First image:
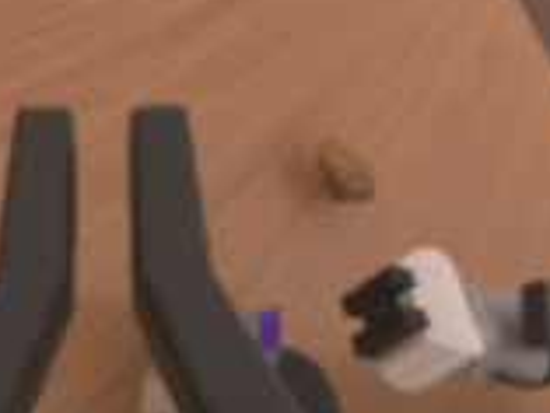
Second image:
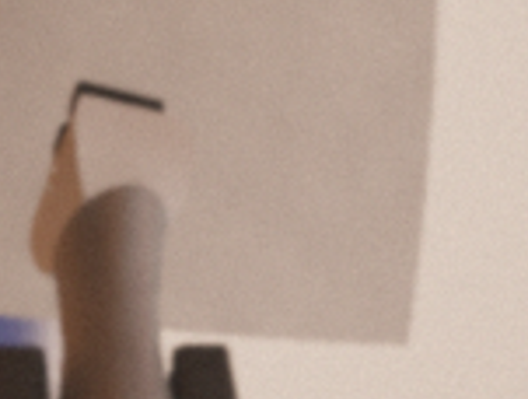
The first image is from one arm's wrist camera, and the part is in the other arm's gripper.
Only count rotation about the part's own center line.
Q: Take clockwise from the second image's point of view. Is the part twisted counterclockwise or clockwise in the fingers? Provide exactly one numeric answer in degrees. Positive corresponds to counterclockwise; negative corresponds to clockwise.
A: -18
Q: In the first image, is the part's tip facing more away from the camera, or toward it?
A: Toward
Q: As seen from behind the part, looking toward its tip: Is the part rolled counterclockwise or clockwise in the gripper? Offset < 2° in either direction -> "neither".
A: Clockwise
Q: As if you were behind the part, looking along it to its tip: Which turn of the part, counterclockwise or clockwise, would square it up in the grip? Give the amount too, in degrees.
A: Counterclockwise, 18°
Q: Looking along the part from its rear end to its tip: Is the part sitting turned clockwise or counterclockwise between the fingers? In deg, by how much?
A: Clockwise, 18°
